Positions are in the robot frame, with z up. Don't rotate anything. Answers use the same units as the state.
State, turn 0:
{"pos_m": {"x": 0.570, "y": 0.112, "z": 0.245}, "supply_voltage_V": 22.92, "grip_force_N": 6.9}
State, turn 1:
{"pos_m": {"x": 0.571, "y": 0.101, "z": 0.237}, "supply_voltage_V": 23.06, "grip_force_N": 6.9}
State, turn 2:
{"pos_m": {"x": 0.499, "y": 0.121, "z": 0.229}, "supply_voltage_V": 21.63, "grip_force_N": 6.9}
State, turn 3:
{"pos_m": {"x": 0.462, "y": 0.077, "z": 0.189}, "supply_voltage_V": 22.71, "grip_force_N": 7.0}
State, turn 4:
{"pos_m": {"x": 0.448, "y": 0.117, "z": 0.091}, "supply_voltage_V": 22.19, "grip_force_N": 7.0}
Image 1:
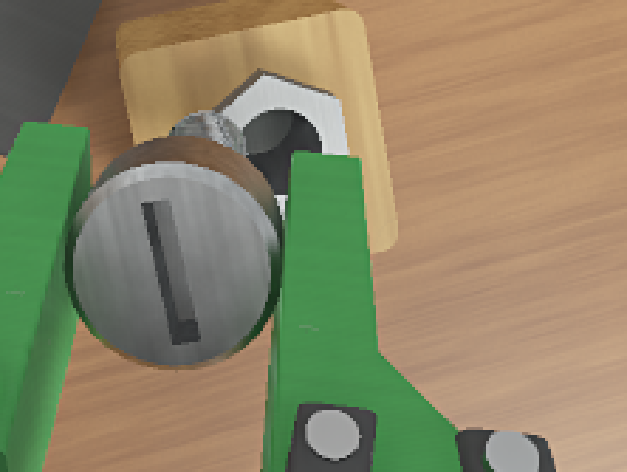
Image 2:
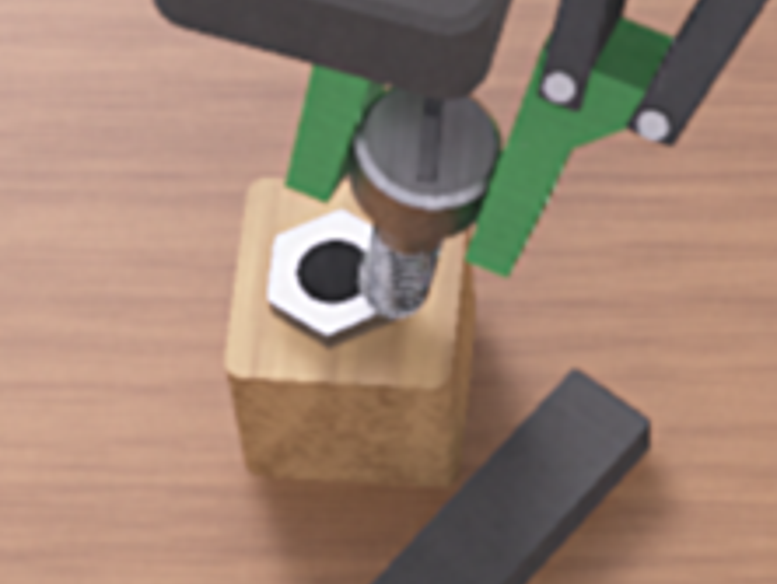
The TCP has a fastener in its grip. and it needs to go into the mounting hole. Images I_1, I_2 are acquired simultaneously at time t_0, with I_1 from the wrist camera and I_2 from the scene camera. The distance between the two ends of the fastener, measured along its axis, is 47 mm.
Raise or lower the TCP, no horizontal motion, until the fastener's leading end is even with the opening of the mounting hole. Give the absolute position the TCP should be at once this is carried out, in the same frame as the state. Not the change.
{"x": 0.448, "y": 0.117, "z": 0.090}

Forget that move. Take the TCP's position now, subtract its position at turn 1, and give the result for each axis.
{"x": -0.123, "y": 0.016, "z": -0.146}
